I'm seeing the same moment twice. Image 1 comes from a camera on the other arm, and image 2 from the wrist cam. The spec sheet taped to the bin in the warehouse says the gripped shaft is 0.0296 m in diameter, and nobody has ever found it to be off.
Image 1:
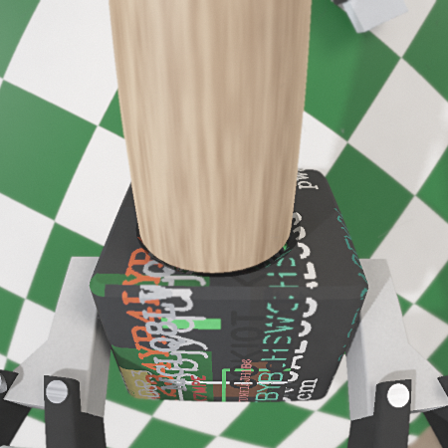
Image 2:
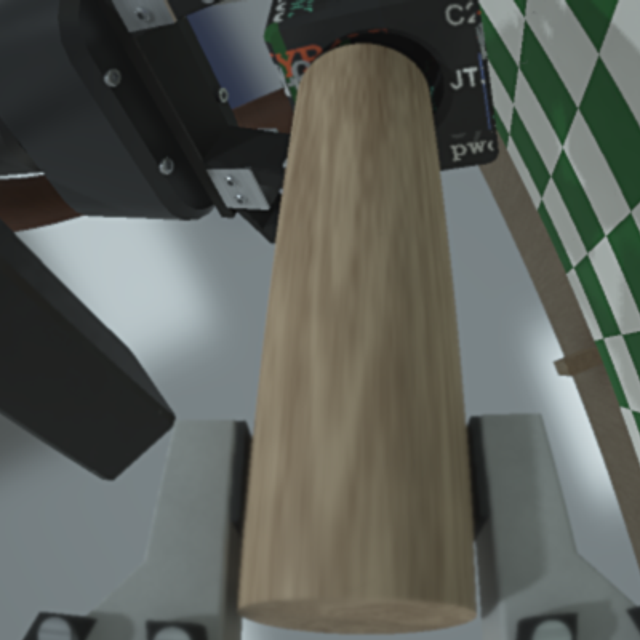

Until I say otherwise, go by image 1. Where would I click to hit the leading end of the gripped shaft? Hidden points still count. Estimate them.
(214, 220)
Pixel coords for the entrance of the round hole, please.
(218, 220)
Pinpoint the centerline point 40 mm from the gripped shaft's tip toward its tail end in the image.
(209, 4)
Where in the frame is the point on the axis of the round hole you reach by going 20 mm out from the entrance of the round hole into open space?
(216, 129)
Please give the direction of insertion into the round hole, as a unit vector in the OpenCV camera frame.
[0.02, 0.78, 0.63]
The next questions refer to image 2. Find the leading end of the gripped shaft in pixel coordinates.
(363, 100)
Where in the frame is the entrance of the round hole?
(379, 93)
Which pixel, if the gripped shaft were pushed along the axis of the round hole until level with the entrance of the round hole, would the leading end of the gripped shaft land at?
(363, 94)
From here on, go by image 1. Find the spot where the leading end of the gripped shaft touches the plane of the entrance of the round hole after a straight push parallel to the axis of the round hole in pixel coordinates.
(215, 230)
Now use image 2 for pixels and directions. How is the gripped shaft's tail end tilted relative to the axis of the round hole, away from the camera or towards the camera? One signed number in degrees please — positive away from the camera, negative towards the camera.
0
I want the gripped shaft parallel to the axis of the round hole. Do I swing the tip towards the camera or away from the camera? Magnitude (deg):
0°
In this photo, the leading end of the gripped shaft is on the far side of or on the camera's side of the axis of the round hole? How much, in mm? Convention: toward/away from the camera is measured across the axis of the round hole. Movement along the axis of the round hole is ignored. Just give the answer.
Far side, 0.2 mm
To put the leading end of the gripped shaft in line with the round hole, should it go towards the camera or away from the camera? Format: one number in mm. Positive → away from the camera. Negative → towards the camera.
-0.2
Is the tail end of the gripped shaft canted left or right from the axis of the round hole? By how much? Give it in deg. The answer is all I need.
Left, 1°
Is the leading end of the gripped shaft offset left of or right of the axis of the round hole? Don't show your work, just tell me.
Left
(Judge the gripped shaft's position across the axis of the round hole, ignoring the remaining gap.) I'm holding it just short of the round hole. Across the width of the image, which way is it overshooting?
To the left.
